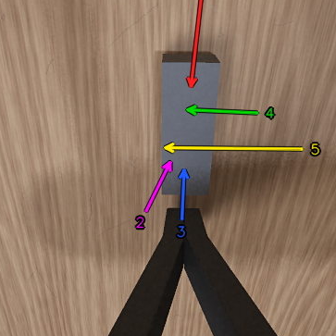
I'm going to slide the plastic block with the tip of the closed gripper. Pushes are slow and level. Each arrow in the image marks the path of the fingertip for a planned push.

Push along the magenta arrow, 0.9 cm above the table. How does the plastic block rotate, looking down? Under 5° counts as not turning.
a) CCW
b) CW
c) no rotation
c

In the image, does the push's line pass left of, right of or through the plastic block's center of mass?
Through it

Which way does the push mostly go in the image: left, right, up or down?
up

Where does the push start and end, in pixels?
From (146, 210) to (170, 162)
